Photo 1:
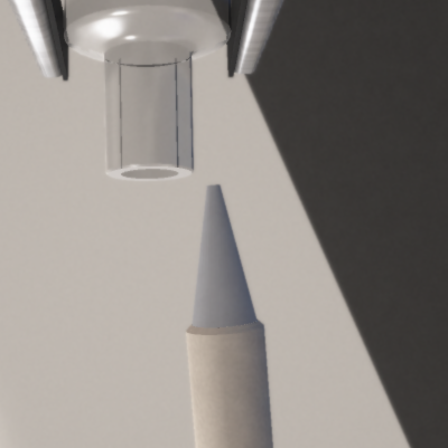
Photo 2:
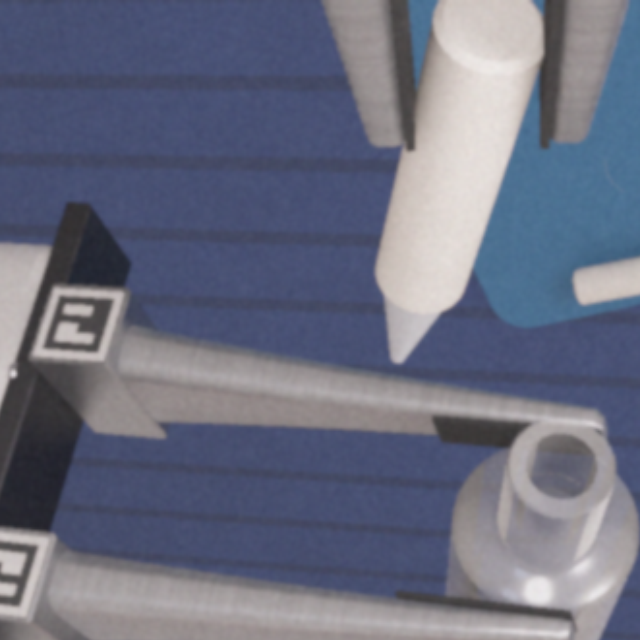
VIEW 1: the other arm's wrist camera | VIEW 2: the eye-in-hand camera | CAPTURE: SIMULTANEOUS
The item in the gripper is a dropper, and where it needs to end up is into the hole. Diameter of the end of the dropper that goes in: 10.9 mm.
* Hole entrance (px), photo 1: (149, 174)
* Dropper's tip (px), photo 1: (213, 184)
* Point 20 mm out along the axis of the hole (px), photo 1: (151, 273)
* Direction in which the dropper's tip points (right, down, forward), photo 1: [-0.09, -0.99, -0.11]
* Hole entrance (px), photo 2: (561, 466)
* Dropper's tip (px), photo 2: (397, 356)
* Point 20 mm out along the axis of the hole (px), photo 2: (575, 412)
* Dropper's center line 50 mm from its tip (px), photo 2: (453, 160)
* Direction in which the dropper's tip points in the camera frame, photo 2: [-0.16, 0.39, 0.91]
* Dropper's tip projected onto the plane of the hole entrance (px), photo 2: (397, 377)
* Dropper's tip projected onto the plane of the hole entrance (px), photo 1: (212, 142)
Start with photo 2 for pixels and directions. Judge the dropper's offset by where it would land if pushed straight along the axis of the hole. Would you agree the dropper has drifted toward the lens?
No
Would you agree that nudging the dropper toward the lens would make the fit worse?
No
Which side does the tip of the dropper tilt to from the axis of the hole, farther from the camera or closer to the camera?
Closer
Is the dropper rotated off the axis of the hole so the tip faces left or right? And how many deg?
Left, 8 deg
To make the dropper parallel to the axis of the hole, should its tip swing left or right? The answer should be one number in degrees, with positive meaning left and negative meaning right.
-8
